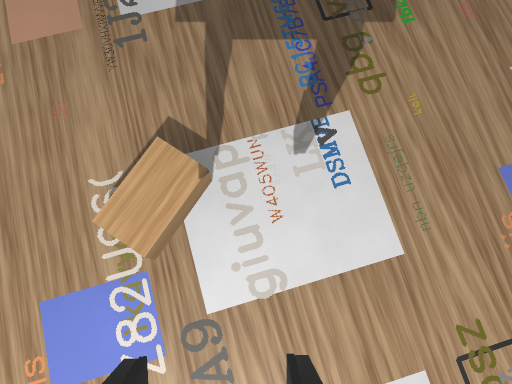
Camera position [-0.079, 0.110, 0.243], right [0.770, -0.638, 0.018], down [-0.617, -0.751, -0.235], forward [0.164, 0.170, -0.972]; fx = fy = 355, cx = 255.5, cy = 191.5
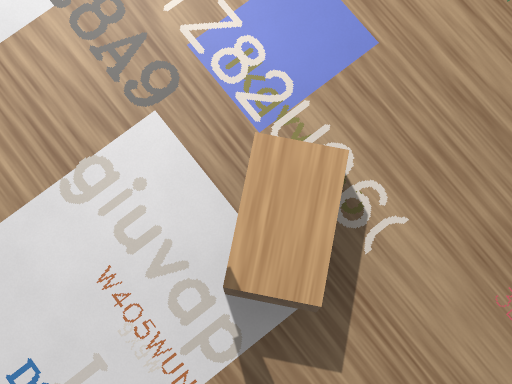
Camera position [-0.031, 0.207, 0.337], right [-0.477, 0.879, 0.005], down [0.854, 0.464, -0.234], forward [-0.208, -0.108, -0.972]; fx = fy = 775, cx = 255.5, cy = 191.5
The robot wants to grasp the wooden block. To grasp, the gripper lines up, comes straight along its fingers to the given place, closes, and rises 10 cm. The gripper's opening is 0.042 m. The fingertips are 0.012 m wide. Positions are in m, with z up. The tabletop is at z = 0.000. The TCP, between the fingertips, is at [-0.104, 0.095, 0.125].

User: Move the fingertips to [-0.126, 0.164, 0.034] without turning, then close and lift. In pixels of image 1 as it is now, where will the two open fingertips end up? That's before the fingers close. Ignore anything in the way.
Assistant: [89, 258] and [163, 257]

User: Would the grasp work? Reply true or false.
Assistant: false

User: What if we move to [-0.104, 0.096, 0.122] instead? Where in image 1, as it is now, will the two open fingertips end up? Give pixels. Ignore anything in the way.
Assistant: [149, 368] and [283, 365]
